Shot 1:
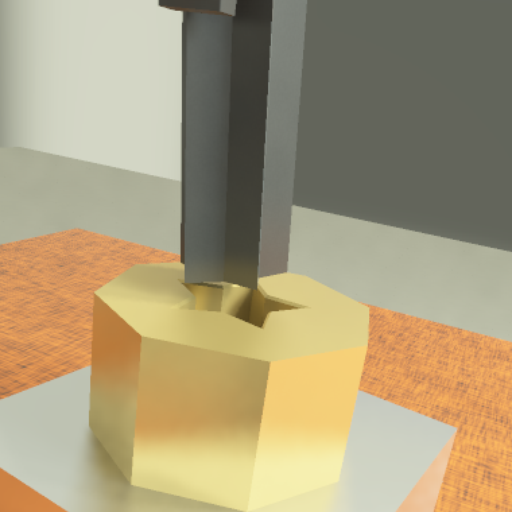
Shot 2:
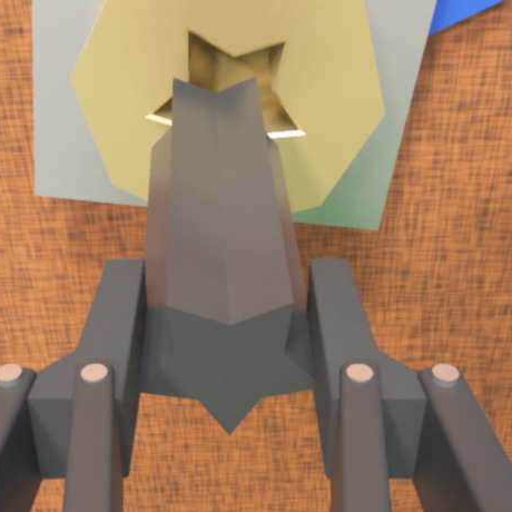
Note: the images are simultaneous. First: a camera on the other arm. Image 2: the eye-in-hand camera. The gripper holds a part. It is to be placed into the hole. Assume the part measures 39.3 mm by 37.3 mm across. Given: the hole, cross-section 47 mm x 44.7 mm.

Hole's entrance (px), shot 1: (235, 299)
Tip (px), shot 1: (230, 272)
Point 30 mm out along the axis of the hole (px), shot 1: (246, 214)
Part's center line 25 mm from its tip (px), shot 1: (232, 201)
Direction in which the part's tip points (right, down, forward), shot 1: [-0.05, 0.93, 0.37]
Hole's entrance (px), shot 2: (228, 101)
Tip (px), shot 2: (215, 127)
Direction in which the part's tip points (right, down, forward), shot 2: [-0.04, -0.60, 0.80]
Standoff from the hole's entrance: 7.5 mm
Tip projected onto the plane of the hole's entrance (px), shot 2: (215, 118)
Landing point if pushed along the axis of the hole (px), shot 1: (227, 292)

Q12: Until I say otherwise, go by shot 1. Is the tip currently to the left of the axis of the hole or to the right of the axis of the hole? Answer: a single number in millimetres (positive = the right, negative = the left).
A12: -3.1

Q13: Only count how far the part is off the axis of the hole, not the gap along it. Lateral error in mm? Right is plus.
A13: -3.1 mm

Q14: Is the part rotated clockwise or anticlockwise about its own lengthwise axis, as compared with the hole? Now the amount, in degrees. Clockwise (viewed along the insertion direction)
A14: 7° anticlockwise

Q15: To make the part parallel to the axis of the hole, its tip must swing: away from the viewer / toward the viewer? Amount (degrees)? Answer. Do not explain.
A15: 0°

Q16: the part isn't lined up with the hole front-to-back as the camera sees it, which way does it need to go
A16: forward, toward the camera

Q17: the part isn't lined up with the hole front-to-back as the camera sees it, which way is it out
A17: back, away from the camera

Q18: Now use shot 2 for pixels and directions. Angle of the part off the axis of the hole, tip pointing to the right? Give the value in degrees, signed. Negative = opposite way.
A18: -2

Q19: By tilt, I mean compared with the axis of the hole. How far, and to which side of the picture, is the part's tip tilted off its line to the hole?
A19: 2° to the left
